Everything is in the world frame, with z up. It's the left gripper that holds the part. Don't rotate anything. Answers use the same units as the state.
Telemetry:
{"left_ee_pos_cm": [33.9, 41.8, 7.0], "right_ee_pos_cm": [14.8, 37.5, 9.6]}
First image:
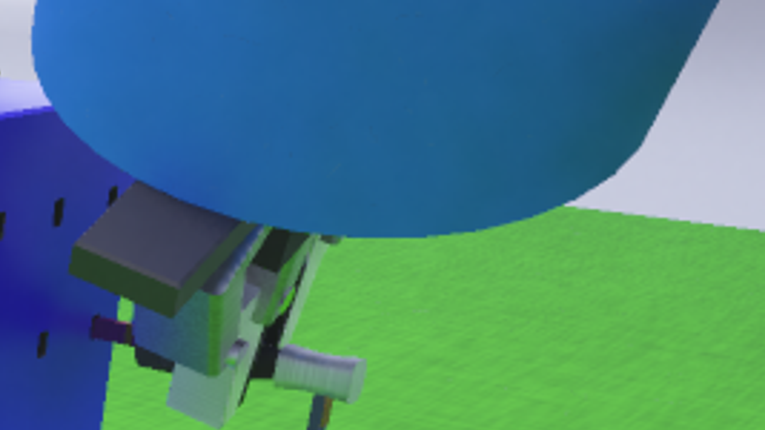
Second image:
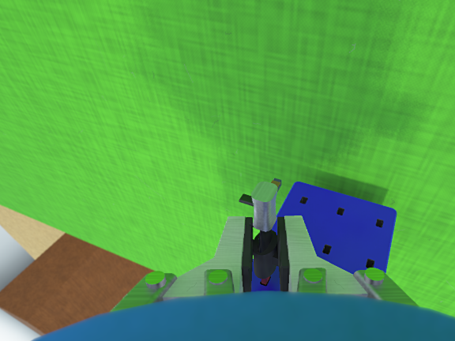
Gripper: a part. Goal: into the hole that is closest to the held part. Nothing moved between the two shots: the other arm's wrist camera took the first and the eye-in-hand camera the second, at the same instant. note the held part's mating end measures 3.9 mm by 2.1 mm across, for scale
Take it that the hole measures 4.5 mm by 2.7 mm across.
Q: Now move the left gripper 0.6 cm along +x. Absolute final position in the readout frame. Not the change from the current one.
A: [34.5, 41.8, 7.0]
